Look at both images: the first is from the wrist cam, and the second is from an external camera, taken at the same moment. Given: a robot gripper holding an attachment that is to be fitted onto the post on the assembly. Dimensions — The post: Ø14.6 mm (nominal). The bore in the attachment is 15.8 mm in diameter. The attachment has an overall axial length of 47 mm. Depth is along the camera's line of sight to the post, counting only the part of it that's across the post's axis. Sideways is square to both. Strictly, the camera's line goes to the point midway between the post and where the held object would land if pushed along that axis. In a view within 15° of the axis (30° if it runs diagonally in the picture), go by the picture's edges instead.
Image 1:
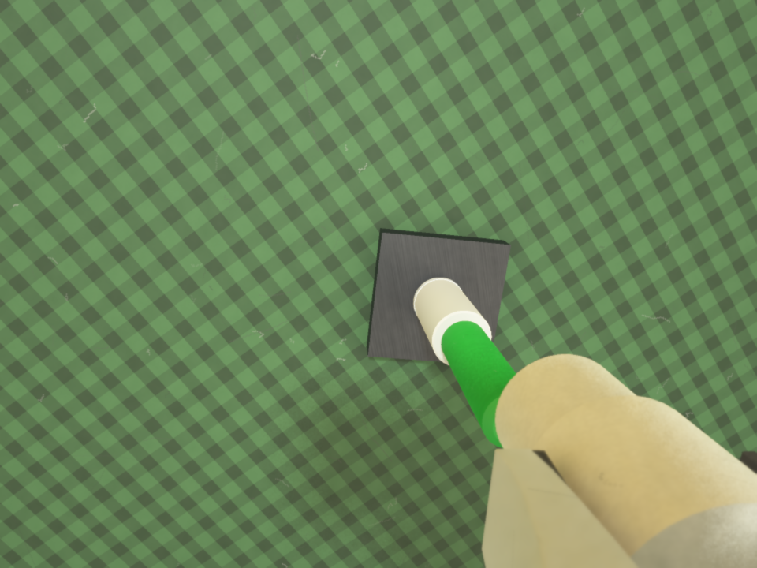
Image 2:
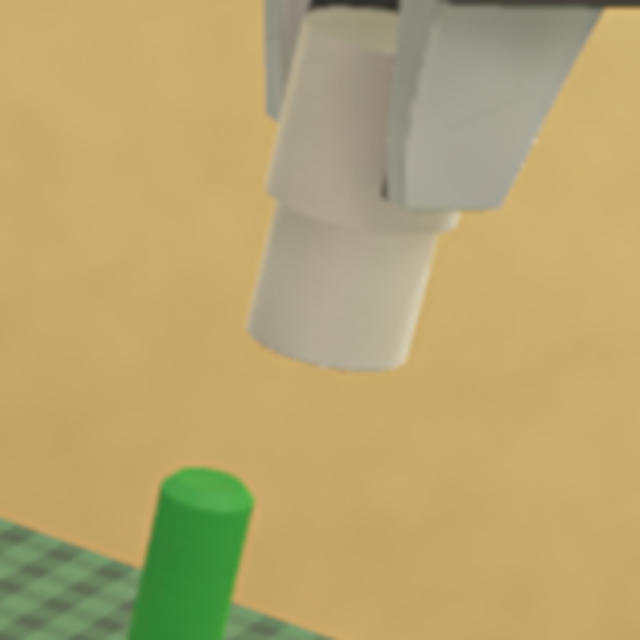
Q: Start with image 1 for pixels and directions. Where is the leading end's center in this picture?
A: (557, 414)
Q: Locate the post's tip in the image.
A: (515, 425)
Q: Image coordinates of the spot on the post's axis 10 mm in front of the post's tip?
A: (529, 448)
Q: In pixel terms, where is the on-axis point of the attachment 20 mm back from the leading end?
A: (606, 474)
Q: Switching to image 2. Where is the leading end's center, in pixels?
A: (325, 343)
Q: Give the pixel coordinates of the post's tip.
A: (210, 479)
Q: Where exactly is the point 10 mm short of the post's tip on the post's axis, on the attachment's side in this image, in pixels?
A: (224, 419)
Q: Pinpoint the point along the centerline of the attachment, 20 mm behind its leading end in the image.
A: (356, 216)
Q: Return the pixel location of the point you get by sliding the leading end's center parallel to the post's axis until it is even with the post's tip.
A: (293, 476)
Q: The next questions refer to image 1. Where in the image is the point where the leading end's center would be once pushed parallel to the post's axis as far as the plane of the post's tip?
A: (520, 366)
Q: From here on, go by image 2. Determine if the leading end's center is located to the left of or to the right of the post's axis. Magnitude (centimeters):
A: 1.2 cm right
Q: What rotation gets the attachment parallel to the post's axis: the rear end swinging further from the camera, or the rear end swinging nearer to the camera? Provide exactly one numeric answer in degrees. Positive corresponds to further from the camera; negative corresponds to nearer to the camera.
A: -1
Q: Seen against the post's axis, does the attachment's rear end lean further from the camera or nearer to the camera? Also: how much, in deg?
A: 1 degree further
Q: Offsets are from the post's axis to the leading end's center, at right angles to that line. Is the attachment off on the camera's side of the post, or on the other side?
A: the other side
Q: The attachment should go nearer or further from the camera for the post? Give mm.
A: Nearer, 8 mm.
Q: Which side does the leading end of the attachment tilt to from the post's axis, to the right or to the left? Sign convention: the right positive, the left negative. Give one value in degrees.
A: -1
